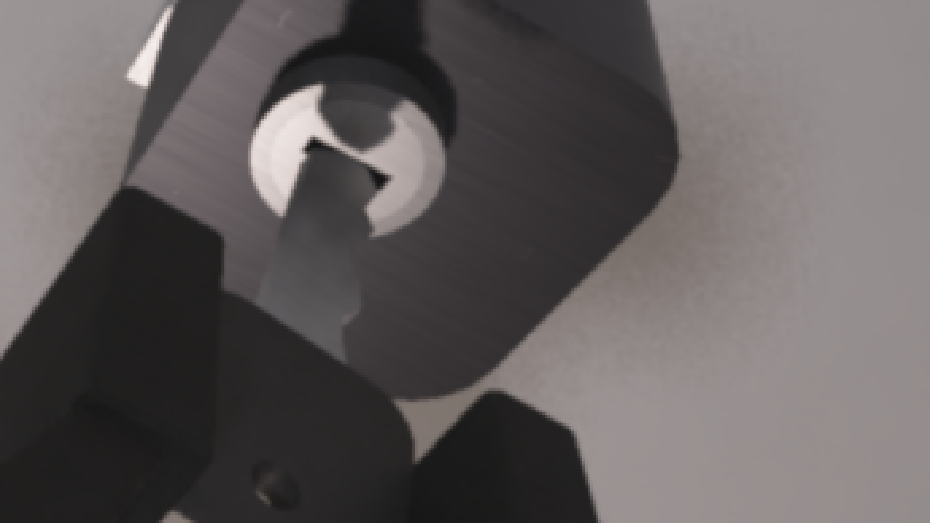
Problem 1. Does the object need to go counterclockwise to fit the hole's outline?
Yes

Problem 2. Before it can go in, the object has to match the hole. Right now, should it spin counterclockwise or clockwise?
counterclockwise

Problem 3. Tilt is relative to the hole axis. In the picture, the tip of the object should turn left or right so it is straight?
left

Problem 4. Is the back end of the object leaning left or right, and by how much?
Left, 5°

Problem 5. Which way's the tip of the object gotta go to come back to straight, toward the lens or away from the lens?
Toward

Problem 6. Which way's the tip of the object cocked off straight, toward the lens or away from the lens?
Away

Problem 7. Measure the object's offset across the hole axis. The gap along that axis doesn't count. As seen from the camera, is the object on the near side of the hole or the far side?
near
